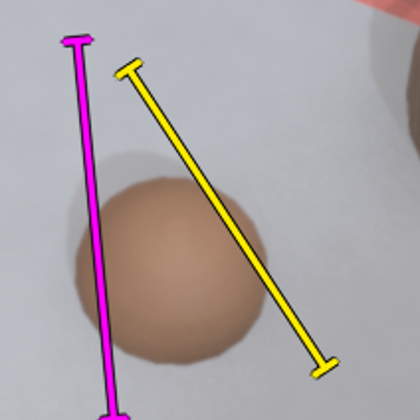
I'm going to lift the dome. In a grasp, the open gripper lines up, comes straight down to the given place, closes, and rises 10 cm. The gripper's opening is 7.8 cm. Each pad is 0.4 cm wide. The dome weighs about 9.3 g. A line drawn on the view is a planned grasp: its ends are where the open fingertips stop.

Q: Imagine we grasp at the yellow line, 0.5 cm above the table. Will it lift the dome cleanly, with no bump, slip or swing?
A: No
